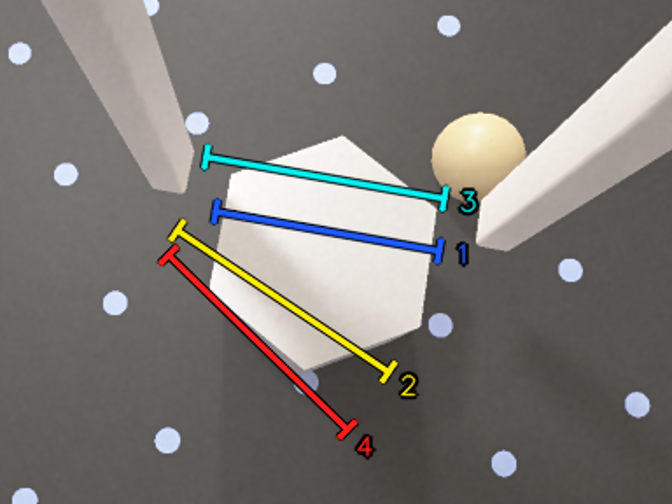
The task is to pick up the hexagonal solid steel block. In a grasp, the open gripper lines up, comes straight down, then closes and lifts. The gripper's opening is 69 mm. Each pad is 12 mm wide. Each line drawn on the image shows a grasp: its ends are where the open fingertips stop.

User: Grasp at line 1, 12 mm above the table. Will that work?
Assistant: Yes
